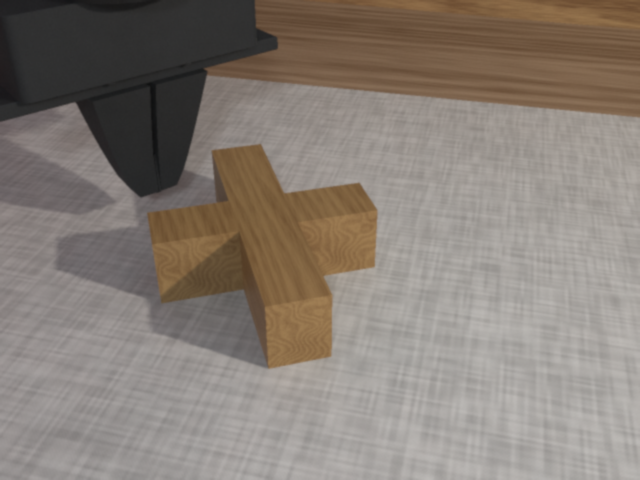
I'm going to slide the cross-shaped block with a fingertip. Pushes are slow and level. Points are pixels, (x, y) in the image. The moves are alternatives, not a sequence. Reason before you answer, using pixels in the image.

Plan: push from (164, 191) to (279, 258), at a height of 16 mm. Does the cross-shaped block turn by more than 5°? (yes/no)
Center of mass: (264, 240)
Looking along the push, its line passes 6 mm right of the center of mass.
Pushing on the right turns it counterclockwise.
Answer: yes

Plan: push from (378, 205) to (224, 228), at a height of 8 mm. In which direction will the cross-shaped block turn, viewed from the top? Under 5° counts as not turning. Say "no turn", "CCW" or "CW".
Center of mass: (264, 240)
Looking along the push, its line passes 25 mm right of the center of mass.
Pushing on the right turns it counterclockwise.
Answer: CCW

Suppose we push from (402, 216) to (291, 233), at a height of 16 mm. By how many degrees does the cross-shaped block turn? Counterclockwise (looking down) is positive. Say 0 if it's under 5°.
Center of mass: (264, 240)
Looking along the push, its line passes 1 mm right of the center of mass.
That leaves almost no lever to turn it.
Answer: 0

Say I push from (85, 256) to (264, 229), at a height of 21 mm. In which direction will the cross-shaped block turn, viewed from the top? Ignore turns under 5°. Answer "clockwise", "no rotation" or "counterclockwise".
Center of mass: (264, 240)
The line of the push goes through the center of mass.
That leaves almost no lever to turn it.
Answer: no rotation

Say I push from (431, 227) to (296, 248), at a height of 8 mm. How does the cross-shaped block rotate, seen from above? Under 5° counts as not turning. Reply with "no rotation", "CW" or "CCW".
Center of mass: (264, 240)
The line of the push goes through the center of mass.
That leaves almost no lever to turn it.
Answer: no rotation
